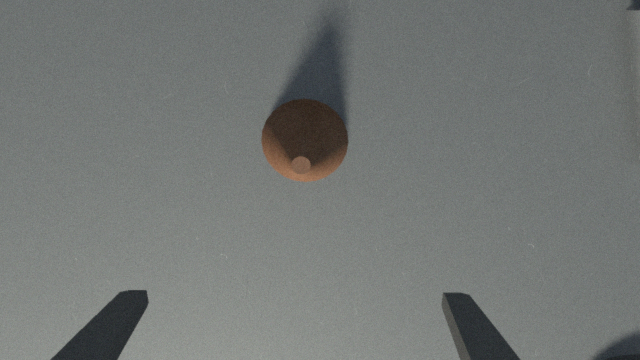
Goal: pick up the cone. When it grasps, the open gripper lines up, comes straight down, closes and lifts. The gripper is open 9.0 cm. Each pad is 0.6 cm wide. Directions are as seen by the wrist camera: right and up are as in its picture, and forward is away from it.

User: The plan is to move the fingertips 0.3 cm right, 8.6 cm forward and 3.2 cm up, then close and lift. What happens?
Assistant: The fingers miss it, and close on air.

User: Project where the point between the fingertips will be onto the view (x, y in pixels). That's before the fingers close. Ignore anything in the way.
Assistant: [310, 188]

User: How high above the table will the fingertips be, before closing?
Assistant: 2.3 cm

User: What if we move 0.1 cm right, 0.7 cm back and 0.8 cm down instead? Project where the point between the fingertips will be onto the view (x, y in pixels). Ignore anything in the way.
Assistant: [295, 332]

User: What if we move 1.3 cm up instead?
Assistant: [294, 254]

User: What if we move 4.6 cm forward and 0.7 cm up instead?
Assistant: [300, 249]

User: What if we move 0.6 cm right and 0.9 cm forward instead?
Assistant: [314, 290]

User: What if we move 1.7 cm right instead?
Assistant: [348, 297]

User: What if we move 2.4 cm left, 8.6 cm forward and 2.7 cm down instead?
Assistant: [255, 304]

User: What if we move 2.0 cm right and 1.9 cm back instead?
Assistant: [368, 316]
